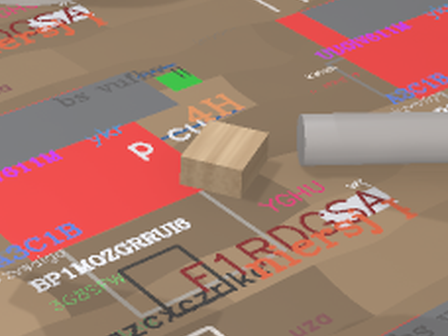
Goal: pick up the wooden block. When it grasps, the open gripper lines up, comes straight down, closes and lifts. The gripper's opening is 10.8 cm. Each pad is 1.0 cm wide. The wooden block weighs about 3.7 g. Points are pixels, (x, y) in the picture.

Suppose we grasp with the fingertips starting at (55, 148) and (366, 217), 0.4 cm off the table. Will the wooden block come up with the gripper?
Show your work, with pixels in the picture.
Way in: clear.
The fingers overlap it by 0.7 cm from their tips.
Width at the pads: 2.0 cm
Once gripped, the pads press on it head-on.
Weight: about 3.7 g
Center of mass: (224, 158), 1.2 cm horizontally from the middle of where it's gripped
The pads can hold that.
Answer: Yes.
